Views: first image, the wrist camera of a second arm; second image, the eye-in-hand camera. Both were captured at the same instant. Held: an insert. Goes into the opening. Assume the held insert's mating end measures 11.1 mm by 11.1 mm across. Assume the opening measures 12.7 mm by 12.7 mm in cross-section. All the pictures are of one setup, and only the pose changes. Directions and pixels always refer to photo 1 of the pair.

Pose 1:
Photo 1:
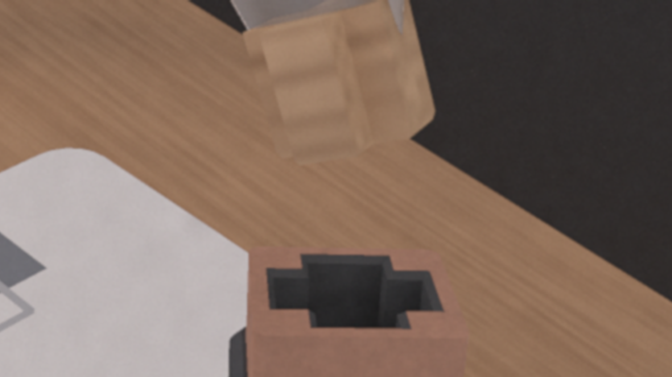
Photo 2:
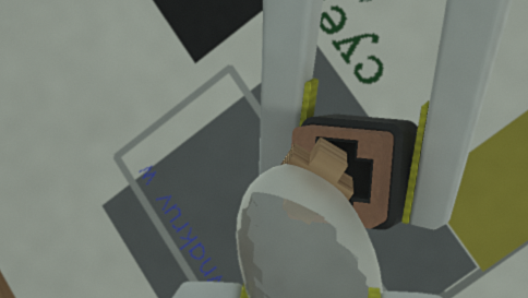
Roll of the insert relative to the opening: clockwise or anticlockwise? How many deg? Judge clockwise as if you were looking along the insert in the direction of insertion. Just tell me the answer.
28.9° clockwise
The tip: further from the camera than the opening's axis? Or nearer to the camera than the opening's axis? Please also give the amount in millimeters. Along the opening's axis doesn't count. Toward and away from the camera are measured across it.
2 mm nearer
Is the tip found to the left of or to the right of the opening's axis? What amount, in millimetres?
1 mm left
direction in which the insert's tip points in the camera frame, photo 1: [0.27, 0.90, 0.33]

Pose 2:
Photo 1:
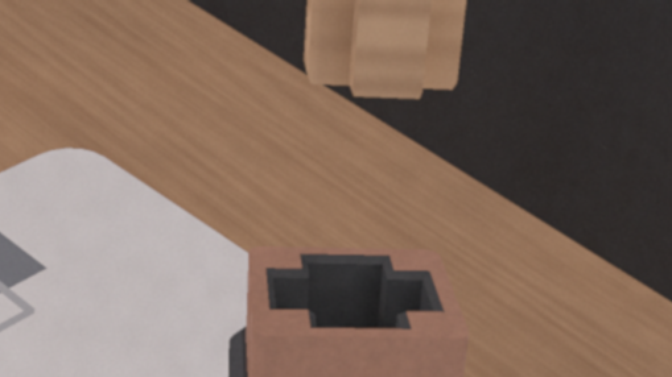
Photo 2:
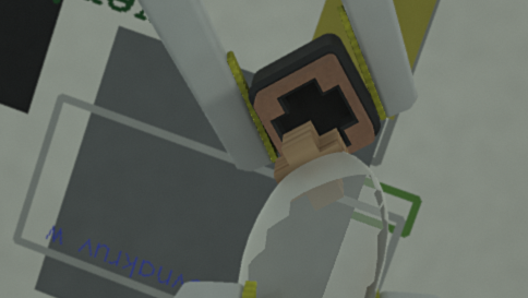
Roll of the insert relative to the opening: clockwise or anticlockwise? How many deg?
0.3° clockwise
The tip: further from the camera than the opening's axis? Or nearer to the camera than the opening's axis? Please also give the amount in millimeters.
2 mm further
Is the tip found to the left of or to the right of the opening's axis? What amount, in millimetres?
1 mm right
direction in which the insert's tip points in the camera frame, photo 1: [-0.05, 0.90, 0.44]

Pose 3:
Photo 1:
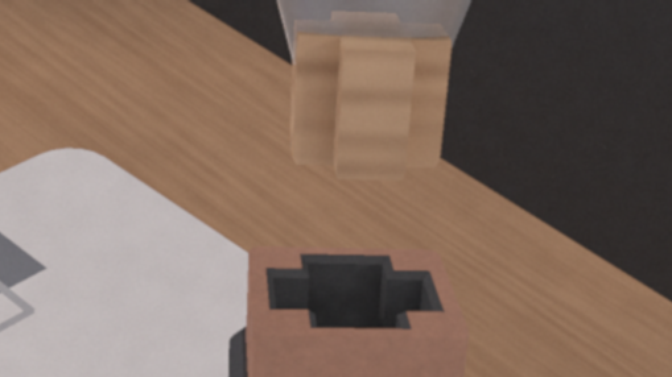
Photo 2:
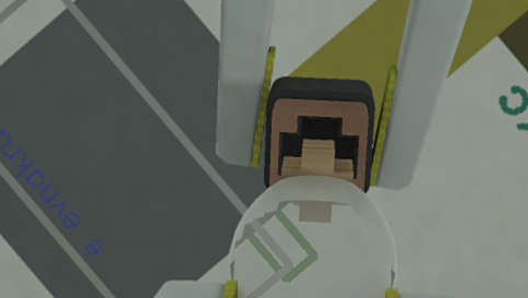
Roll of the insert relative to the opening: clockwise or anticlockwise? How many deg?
0.0°
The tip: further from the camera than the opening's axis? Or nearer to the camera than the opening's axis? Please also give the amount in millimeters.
0 mm
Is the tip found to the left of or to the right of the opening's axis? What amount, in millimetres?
0 mm
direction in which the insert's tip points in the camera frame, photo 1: [-0.04, 0.89, 0.46]

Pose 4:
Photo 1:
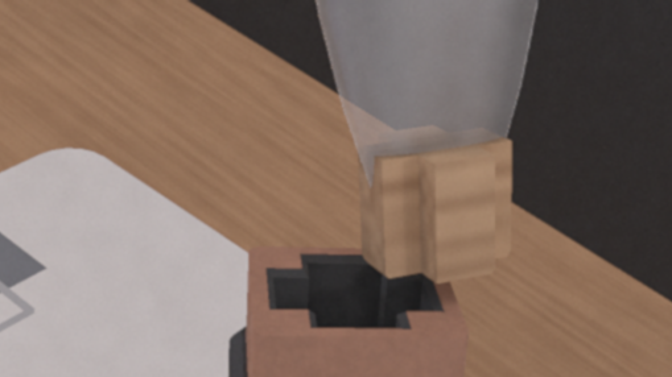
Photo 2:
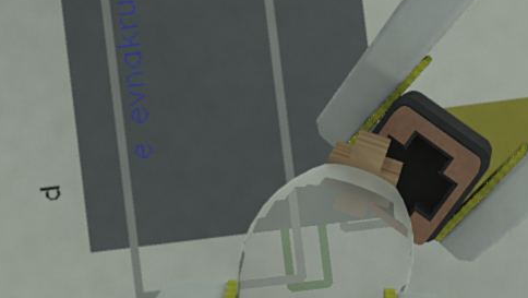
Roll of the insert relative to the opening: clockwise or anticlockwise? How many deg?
16.1° anticlockwise
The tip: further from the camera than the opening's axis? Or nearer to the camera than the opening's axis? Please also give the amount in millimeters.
3 mm further
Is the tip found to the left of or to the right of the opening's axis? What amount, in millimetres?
7 mm right
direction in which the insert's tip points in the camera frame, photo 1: [0.06, 0.92, 0.39]

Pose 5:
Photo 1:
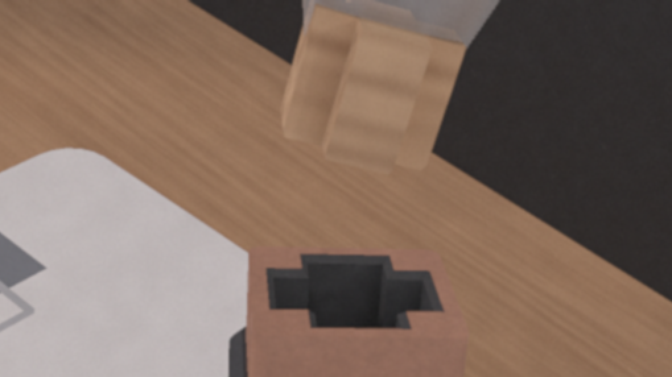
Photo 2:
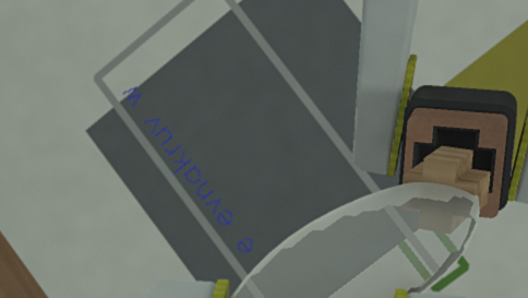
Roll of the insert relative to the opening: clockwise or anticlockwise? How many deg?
0.0°
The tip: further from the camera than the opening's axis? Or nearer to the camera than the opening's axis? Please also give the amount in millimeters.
1 mm nearer
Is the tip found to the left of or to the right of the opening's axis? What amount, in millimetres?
1 mm left
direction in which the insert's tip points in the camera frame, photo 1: [-0.26, 0.86, 0.43]
